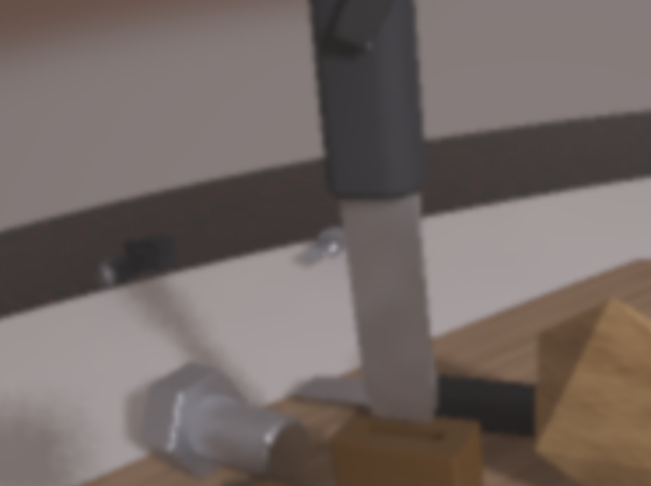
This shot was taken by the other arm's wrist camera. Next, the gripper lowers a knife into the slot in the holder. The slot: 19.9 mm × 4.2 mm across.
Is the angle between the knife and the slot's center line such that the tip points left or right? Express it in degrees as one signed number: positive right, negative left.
0
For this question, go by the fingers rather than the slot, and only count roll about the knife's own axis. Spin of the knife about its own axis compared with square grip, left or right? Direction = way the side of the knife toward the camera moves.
left
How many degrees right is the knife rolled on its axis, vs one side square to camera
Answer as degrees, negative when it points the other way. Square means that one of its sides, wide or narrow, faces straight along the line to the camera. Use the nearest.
-27
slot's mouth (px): (403, 431)
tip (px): (403, 418)
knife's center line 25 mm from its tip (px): (391, 316)
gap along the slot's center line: 3 mm
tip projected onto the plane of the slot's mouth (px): (404, 431)
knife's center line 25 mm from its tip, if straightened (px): (390, 316)
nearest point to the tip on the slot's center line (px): (402, 418)
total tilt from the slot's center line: 0°
